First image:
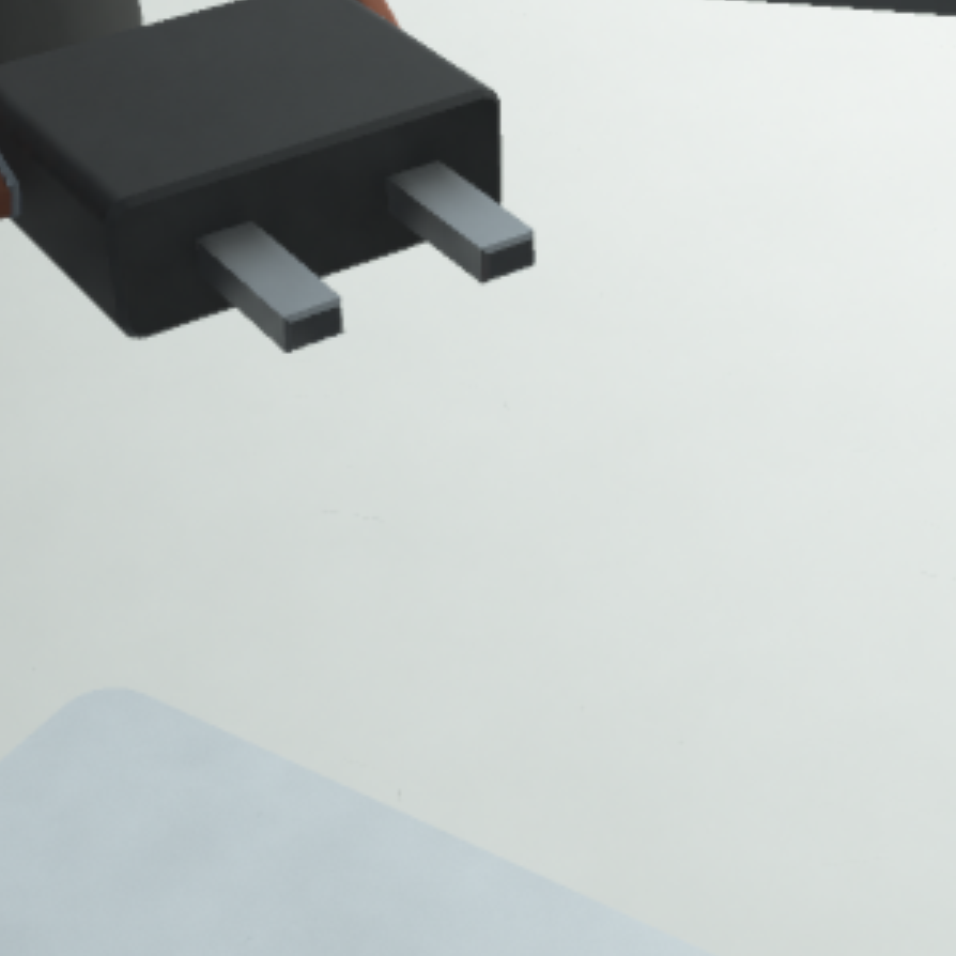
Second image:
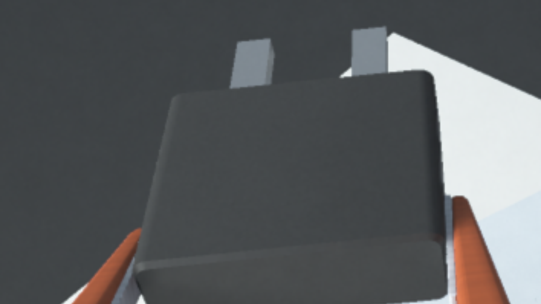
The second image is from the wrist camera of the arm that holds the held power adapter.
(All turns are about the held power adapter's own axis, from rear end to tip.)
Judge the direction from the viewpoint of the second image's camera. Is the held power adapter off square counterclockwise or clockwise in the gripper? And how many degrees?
0°
